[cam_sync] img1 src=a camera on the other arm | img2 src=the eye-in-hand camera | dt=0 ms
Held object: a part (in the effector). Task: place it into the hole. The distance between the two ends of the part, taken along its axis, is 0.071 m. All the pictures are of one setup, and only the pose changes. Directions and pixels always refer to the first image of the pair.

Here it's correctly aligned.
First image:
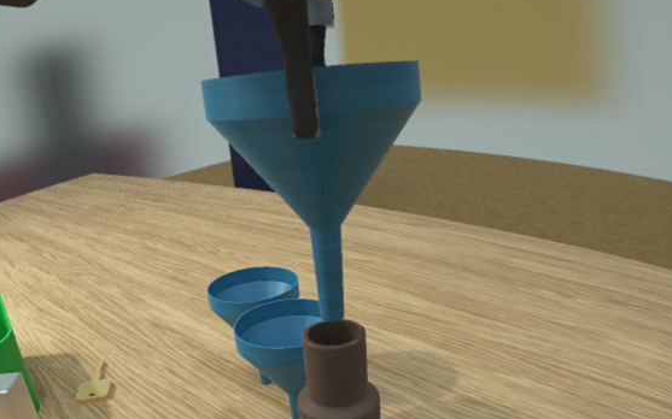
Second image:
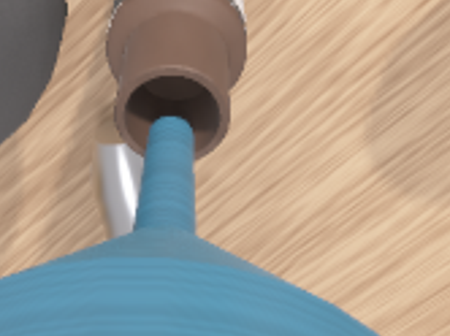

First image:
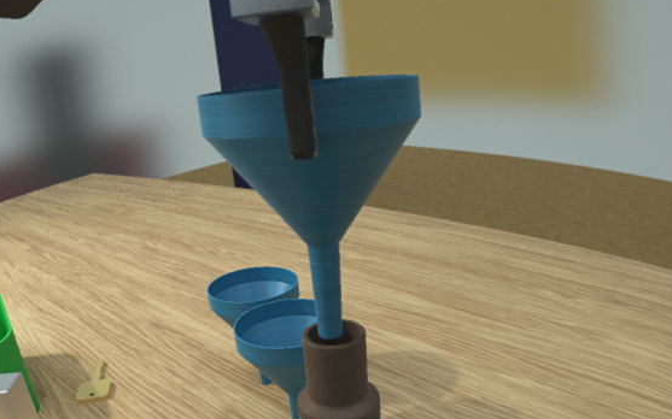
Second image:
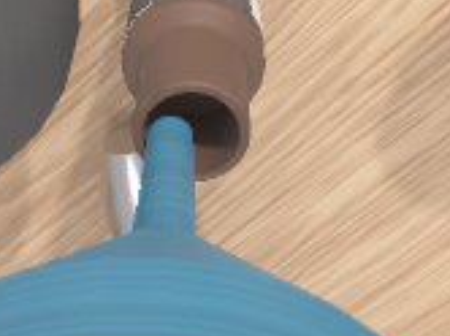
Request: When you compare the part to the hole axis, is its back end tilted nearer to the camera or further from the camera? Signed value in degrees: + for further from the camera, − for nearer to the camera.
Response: 0
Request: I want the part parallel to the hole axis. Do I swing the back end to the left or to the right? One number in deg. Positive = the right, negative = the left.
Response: 0
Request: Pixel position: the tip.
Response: (330, 333)
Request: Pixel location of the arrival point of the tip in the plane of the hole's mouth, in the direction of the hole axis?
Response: (331, 338)

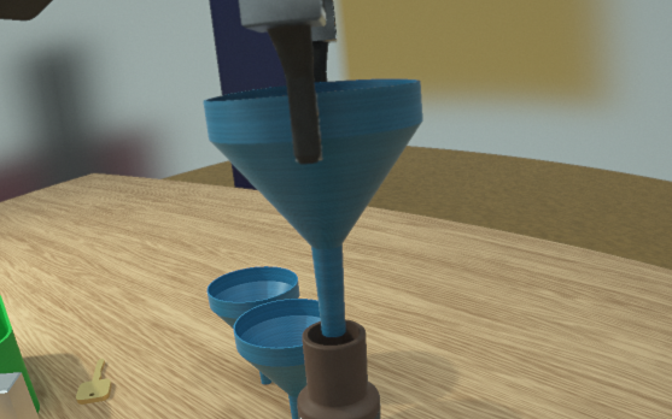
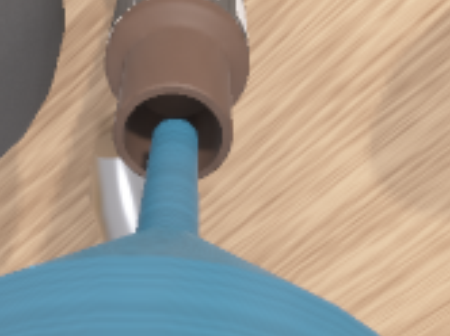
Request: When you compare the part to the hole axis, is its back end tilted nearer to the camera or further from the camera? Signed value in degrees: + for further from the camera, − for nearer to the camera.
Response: -1
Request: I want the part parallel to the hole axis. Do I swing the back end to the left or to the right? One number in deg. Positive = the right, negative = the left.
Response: 0
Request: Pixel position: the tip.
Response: (333, 331)
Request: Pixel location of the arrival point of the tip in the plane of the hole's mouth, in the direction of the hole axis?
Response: (333, 332)
